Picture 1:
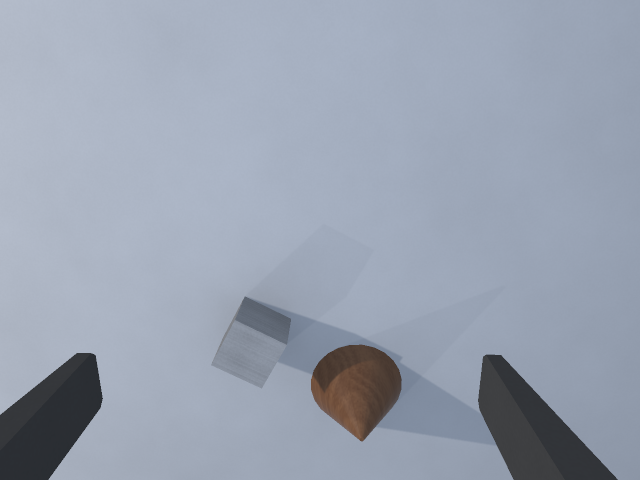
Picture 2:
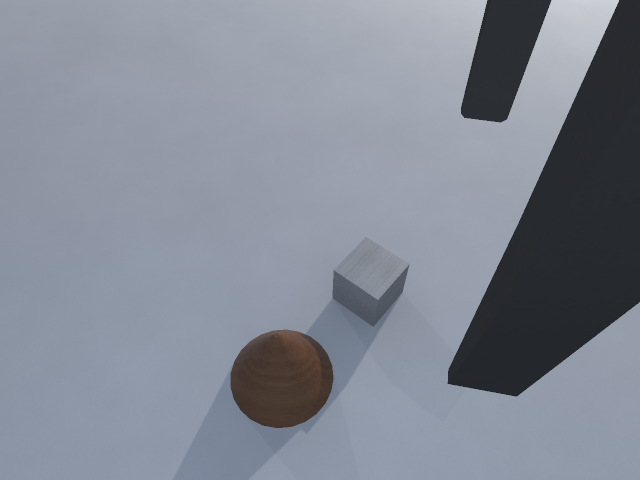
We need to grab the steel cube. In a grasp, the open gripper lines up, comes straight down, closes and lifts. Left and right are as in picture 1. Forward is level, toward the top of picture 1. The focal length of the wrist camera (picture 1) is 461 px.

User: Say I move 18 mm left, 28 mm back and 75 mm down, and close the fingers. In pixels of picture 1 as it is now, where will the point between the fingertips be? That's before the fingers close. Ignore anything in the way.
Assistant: [263, 335]

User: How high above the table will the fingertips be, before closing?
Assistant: 14 mm

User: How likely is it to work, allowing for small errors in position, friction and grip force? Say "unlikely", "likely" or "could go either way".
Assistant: likely

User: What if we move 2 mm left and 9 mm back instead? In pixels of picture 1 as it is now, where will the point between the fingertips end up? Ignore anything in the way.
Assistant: [283, 405]

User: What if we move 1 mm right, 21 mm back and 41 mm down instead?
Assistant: [302, 363]

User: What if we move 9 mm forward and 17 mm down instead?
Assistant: [292, 318]

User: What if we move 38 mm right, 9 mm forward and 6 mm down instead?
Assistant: [429, 337]

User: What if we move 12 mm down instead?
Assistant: [291, 354]
